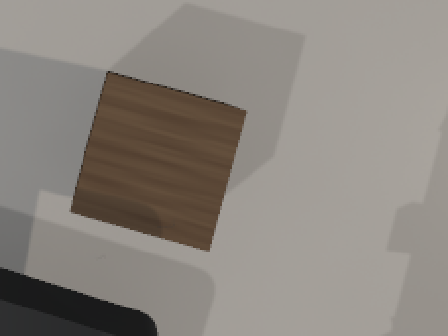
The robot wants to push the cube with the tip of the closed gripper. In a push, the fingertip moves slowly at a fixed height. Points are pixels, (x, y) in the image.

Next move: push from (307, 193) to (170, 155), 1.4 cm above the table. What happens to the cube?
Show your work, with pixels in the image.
In the image, it goes mostly left.
The center of mass is at (153, 152).
The push's line passes through the center of mass.
Pushing left, through the center of mass, slides it with almost no turn.
Answer: It slides along with almost no turn.
